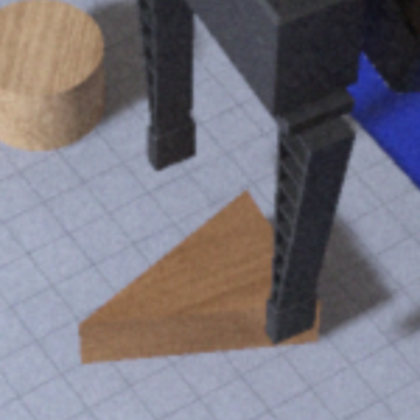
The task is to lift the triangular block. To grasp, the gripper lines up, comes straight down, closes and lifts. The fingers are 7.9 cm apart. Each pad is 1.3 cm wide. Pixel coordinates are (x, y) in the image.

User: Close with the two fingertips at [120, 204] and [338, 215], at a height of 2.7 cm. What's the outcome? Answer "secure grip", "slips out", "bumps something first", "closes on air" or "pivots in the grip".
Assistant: closes on air
